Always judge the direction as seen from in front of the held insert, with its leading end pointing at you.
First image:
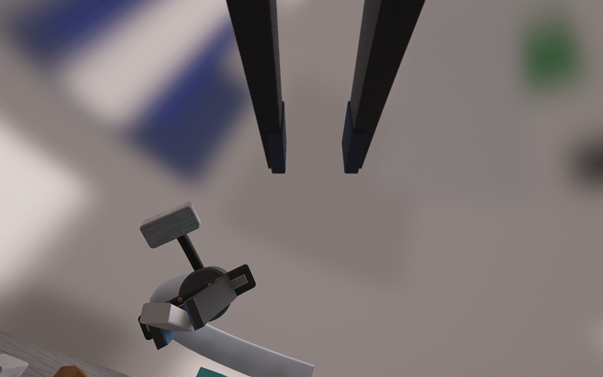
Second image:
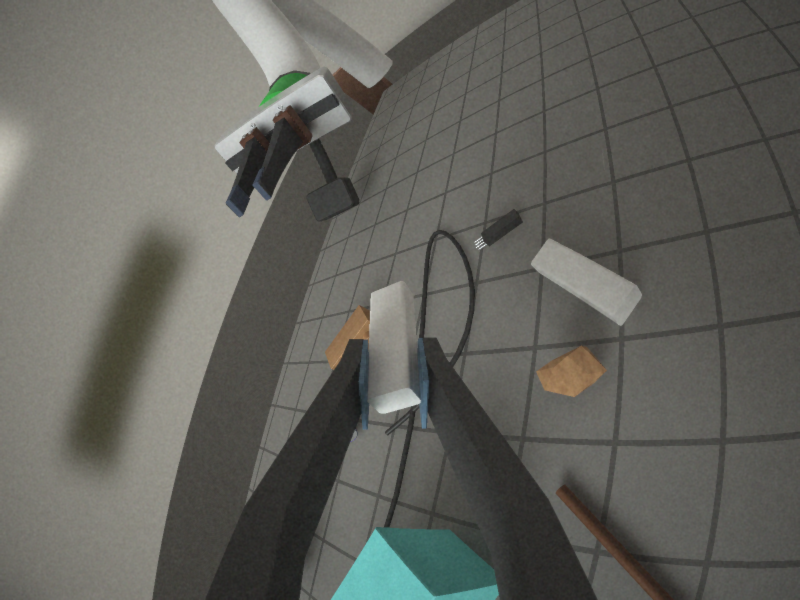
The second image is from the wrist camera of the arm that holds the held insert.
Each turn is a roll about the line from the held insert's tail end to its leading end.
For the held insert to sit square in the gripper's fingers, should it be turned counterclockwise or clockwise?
Counterclockwise
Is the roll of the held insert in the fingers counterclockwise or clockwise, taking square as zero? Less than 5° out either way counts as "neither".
Clockwise
